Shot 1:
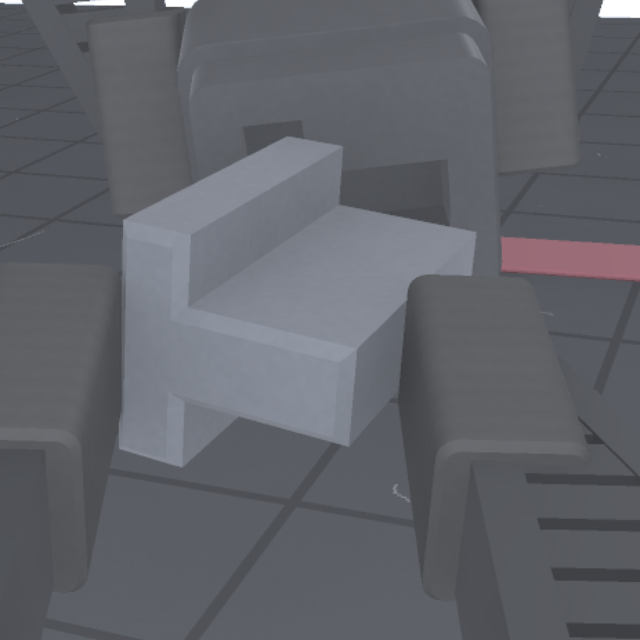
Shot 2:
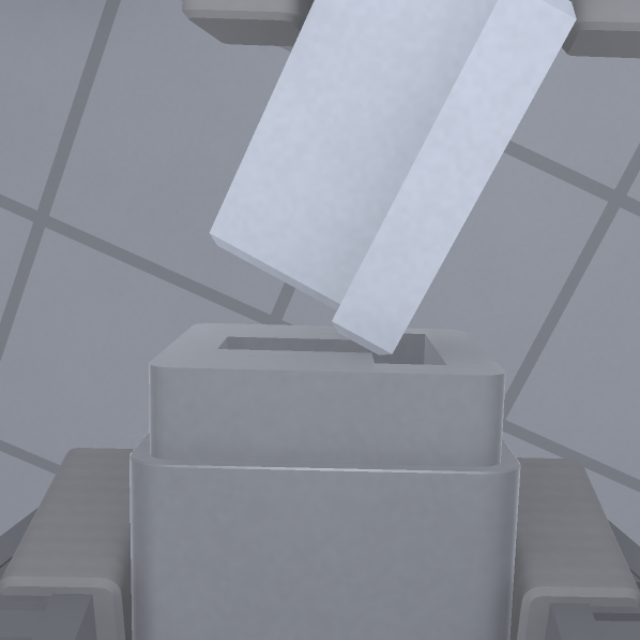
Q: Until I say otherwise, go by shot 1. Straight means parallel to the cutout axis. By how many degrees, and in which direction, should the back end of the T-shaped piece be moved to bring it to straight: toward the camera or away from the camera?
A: 14°, away from the camera
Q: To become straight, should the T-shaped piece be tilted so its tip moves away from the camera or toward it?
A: It should be tilted so its tip moves toward the camera.
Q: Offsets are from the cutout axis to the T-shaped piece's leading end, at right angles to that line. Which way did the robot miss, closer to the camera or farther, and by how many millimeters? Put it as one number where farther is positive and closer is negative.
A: +2.1 mm
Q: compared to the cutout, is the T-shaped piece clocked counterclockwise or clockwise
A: clockwise
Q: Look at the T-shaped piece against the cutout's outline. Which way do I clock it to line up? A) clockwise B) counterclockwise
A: B
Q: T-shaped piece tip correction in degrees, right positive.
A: -24
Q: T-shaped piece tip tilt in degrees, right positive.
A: 24
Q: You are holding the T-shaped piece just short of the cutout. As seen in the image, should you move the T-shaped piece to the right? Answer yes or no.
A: No
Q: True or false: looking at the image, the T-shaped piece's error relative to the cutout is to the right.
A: True
